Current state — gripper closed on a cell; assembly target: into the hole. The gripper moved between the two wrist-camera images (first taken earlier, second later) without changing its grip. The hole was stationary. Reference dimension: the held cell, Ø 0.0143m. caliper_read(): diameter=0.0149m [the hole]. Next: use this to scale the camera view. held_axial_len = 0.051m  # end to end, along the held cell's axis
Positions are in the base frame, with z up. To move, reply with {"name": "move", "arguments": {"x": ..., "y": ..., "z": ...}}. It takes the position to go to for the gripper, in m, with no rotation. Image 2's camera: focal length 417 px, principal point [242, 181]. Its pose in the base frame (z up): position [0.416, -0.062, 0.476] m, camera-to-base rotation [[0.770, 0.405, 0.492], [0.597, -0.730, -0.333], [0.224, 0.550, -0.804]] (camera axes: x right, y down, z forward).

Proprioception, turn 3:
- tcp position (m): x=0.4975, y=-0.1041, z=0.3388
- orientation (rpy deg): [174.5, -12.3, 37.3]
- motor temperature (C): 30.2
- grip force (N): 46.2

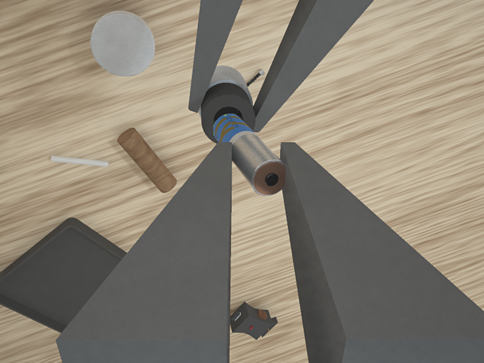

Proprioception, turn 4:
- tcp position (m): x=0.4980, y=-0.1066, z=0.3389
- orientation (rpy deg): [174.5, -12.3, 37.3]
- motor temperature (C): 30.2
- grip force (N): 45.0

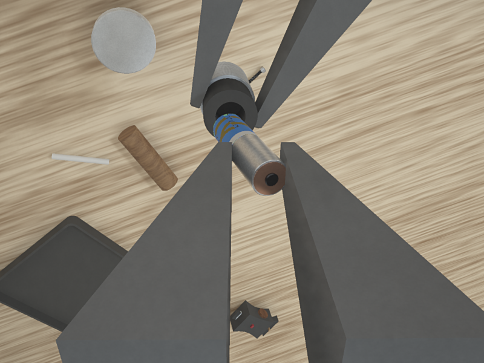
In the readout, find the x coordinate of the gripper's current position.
0.4980 m
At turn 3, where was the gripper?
x=0.4975, y=-0.1041, z=0.3388
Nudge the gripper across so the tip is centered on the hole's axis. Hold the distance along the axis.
{"name": "move", "arguments": {"x": 0.5009, "y": -0.1061, "z": 0.3394}}
